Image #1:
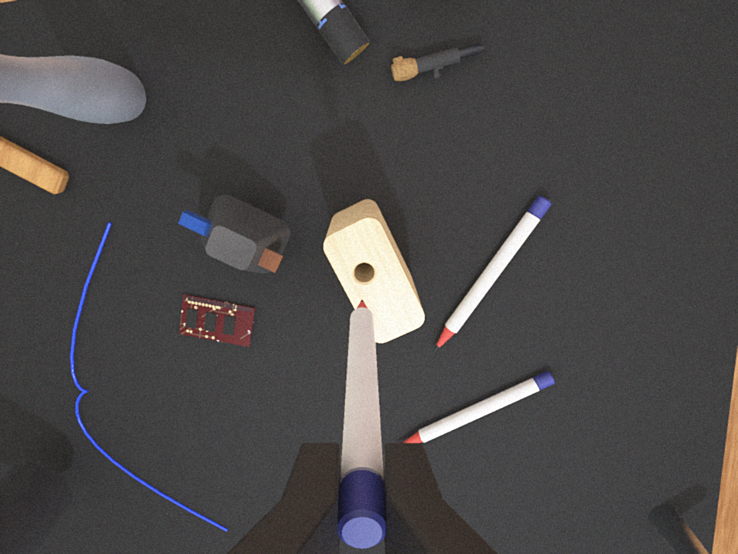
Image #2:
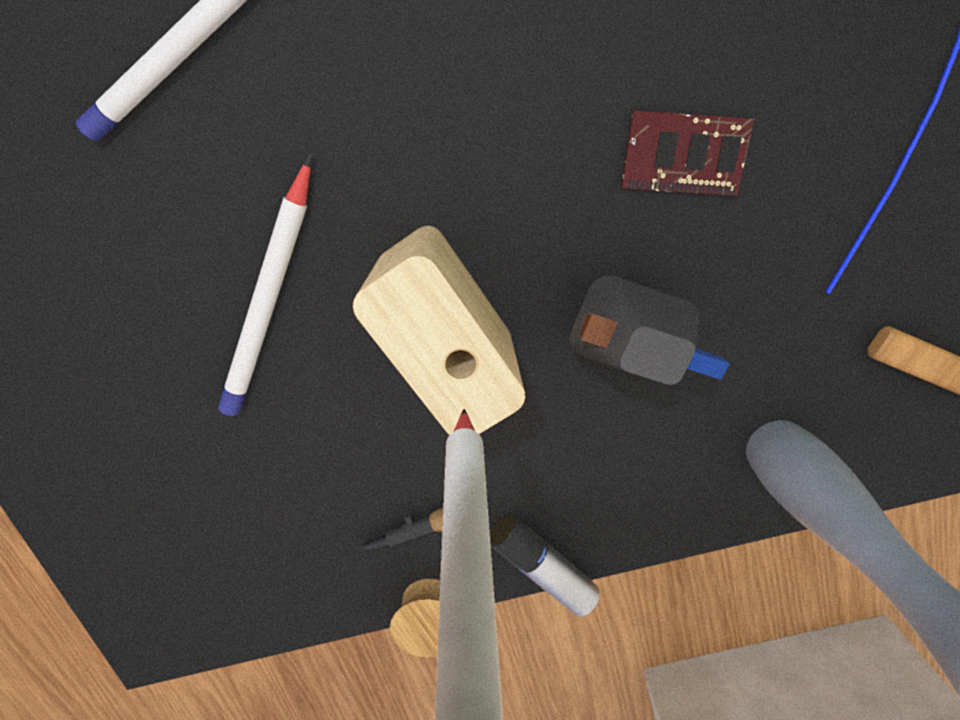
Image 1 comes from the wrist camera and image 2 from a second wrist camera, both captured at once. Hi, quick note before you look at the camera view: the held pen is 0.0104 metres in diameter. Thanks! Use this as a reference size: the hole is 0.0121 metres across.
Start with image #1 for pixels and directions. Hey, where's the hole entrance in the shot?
(364, 273)
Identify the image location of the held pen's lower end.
(362, 300)
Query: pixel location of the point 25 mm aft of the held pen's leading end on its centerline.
(362, 321)
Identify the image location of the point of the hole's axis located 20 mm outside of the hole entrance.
(364, 284)
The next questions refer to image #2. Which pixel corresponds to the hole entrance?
(460, 365)
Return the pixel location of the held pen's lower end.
(464, 410)
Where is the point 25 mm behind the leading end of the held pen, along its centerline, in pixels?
(464, 450)
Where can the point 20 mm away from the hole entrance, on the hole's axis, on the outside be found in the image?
(460, 387)
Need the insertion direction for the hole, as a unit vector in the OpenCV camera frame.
[-0.02, -0.36, 0.93]
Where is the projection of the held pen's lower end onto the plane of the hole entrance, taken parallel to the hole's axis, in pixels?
(463, 362)
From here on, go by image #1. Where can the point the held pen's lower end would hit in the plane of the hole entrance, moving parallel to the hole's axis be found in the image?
(362, 274)
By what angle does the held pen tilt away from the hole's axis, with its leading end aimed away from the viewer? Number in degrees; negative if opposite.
0
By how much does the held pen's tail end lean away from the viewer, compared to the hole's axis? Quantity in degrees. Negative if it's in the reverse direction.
0
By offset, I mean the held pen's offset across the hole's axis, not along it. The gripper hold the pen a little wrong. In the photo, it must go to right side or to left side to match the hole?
Right side
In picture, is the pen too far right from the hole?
No
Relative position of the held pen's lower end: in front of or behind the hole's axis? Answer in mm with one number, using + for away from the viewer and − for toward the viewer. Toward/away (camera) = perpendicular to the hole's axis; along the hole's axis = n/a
1
